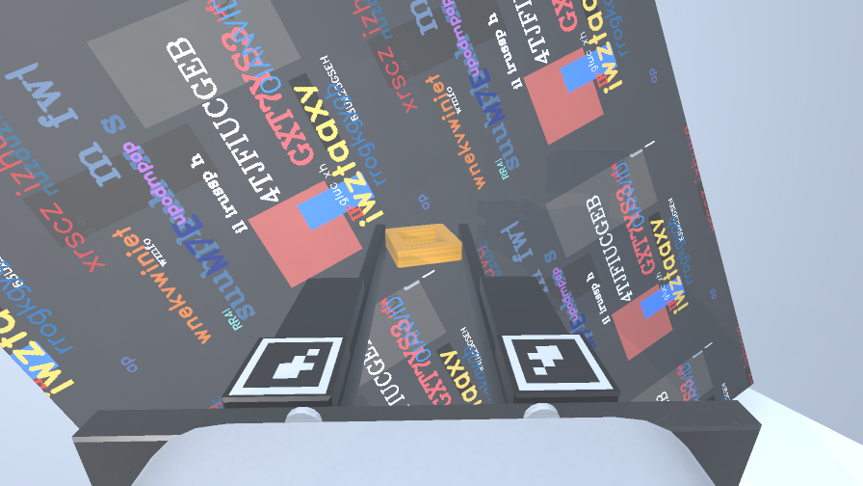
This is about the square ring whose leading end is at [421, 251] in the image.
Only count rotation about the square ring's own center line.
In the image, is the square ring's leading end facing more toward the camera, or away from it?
Away
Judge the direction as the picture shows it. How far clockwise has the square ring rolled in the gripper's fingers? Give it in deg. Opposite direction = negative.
-16
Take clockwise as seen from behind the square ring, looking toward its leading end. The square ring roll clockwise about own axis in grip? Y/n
No
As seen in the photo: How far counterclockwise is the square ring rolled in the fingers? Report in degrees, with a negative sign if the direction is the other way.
16
